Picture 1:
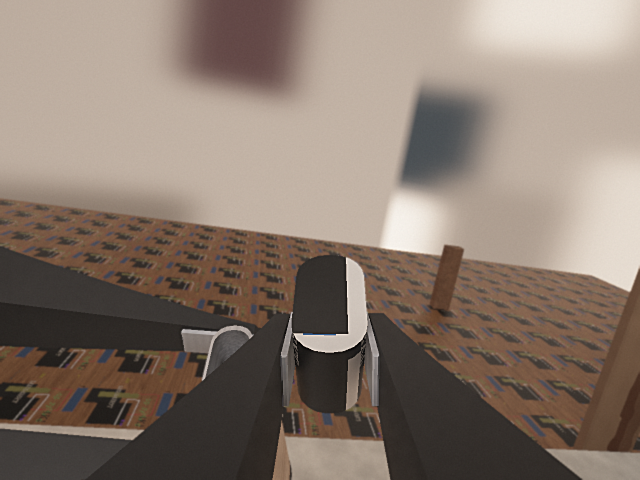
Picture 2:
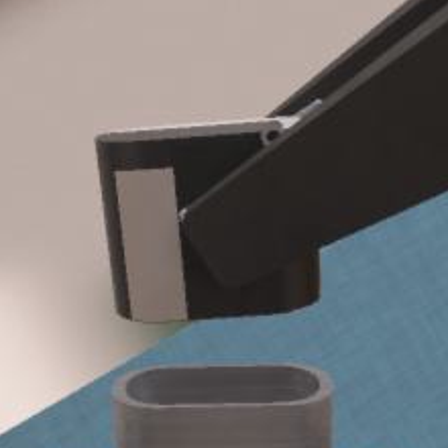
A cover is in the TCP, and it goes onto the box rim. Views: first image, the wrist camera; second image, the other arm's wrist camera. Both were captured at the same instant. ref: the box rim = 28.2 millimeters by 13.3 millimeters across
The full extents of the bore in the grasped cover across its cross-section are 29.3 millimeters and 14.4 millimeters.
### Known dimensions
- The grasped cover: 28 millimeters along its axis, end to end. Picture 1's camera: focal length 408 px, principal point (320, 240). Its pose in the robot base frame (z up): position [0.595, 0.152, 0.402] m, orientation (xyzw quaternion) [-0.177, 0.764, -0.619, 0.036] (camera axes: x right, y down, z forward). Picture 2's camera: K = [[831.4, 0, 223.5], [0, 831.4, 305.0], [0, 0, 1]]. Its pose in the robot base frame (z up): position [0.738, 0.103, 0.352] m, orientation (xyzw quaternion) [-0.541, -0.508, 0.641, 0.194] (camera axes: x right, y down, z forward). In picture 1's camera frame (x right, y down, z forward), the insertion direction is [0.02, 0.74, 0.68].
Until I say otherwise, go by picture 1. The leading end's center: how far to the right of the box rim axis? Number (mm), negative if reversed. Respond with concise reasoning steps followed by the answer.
Leading end at (329, 360), box rim at (227, 364)
Gap along the axis ≈ 1.1 mm
Pushed straight on, it lands at (329, 362)
Its miss has a component of 101.3 px to the right
Scale that way ≈ 3.34 px/mm
Offset = 101.3 / 3.34 = 30.3 mm
Answer: 30.3
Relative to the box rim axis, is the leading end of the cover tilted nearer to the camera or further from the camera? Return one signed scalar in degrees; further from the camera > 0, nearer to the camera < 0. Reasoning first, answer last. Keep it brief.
Leading end at (329, 360)
20 mm back along its center line: (329, 317)
If it were straight, that would be at (329, 320)
The difference has a component of 3.4 px further from the camera
At about 3.09 px/mm, that's 3.4 / 3.09 = 1.1 mm
Its rear end leans asin(1.1 / 20) = 3° that way, so its leading end points nearer to the camera
Answer: -3
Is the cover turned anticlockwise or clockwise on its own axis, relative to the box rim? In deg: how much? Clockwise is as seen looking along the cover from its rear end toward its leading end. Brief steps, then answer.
Across its leading end, its midline runs from (299, 360) to (360, 361)
Matched to the box rim, that would run from (299, 360) to (360, 360)
So it's rolled about 1° clockwise
Answer: clockwise, 1°
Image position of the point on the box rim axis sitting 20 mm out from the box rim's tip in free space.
(214, 325)
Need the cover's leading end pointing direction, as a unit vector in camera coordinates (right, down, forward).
[0.02, 0.77, 0.63]
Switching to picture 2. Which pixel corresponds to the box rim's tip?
(222, 384)
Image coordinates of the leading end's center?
(218, 300)
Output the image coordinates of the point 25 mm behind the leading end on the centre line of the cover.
(205, 146)
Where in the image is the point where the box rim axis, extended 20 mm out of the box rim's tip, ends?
(219, 231)
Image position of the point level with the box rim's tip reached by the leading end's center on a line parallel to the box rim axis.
(218, 307)
